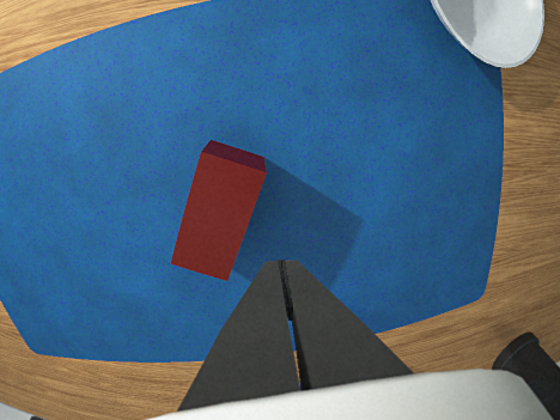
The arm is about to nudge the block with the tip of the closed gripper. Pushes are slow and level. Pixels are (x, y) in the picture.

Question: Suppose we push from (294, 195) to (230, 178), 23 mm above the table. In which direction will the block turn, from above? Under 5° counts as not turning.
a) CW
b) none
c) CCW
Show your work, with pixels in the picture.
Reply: In the picture, it goes mostly left.
The center of mass is at (218, 208).
The push's line passes above the center of mass.
Pushing left, above the center of mass, turns it counterclockwise.
Answer: c
